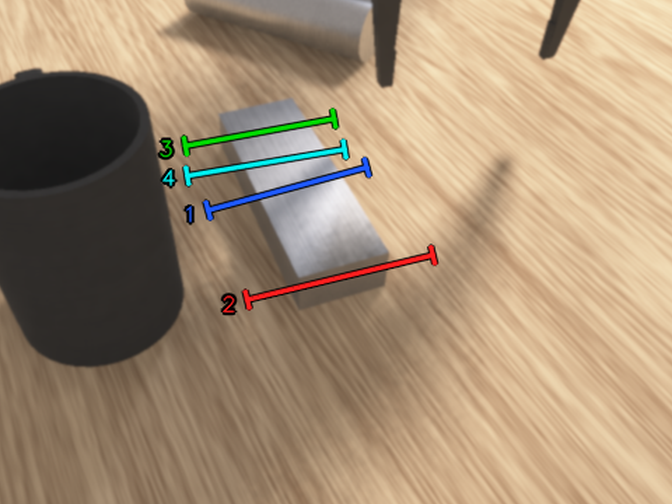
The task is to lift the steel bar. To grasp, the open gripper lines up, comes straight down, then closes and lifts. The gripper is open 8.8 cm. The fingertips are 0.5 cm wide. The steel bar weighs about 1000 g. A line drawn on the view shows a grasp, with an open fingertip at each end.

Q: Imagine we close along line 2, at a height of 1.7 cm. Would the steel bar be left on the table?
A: Yes.
